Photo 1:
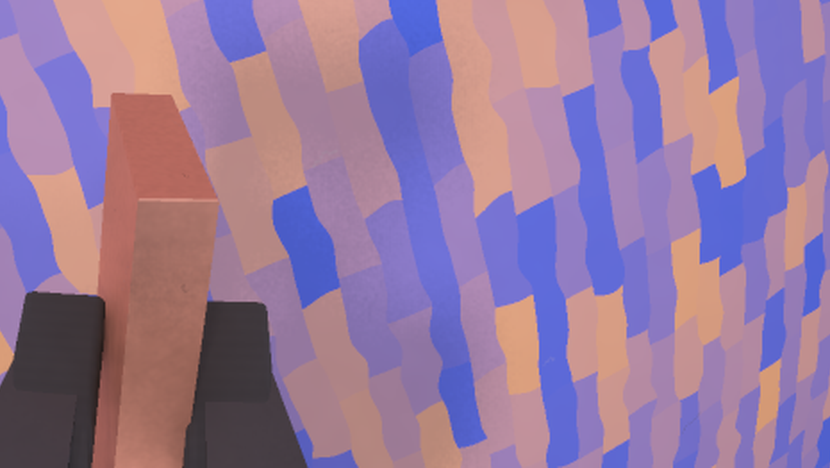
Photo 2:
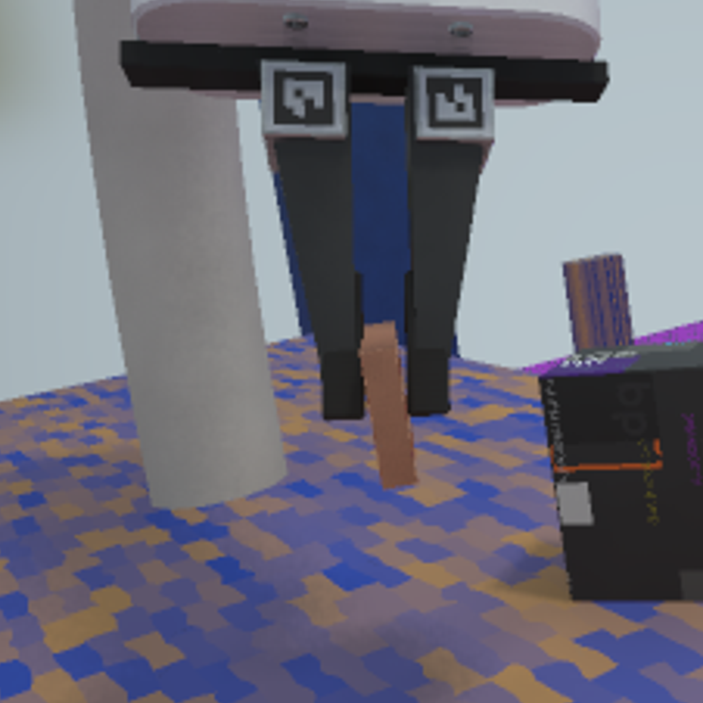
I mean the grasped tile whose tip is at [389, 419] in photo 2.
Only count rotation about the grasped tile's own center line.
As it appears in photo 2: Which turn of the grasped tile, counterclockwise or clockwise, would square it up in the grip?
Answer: Clockwise
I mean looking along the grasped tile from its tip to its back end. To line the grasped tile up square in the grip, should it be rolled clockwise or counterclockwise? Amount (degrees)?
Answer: Clockwise, 8.3 deg
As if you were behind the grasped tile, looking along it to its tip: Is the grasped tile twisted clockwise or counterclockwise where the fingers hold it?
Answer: Clockwise
